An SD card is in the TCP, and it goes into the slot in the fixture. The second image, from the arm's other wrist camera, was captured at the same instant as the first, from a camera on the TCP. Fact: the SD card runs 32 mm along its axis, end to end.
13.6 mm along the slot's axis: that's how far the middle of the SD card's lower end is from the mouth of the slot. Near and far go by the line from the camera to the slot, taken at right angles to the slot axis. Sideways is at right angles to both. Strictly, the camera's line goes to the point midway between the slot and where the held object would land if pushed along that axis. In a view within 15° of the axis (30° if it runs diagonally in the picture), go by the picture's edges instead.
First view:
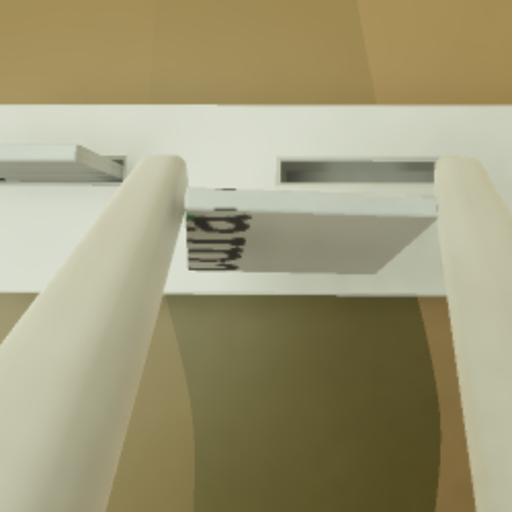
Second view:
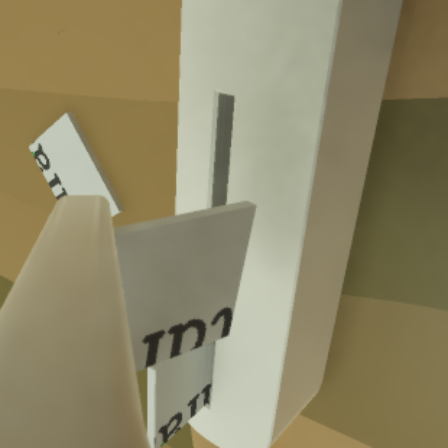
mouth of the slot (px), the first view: [365, 171]
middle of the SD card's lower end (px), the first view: [282, 264]
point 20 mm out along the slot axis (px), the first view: [368, 152]
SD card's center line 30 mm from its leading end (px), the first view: [312, 207]
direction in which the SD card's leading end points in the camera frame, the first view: [-0.15, 0.36, 0.92]
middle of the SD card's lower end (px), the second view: [238, 270]
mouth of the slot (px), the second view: [219, 163]
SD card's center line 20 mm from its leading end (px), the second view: [145, 298]
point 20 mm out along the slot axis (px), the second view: [149, 200]
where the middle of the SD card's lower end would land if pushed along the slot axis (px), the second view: [280, 238]
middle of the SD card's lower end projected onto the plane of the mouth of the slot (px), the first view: [290, 265]
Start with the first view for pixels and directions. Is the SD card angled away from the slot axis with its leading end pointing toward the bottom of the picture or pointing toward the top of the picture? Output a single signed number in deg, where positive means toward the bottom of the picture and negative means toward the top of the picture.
10
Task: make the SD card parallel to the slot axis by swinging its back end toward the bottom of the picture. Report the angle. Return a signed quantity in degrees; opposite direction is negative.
10
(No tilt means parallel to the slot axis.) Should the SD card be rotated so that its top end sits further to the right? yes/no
no
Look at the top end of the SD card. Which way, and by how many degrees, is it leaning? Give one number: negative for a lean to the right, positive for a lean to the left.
-10°
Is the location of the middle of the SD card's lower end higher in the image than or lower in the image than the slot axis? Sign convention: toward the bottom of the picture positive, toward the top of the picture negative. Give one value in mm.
13.7
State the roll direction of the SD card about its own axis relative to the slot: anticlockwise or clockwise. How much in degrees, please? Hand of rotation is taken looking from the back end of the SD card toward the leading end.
0 deg
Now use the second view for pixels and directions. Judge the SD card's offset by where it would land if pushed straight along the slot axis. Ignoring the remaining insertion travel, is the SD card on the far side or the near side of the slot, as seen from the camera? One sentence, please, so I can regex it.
It is on the near side.
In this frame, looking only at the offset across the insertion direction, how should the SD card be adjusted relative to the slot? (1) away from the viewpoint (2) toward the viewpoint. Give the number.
1
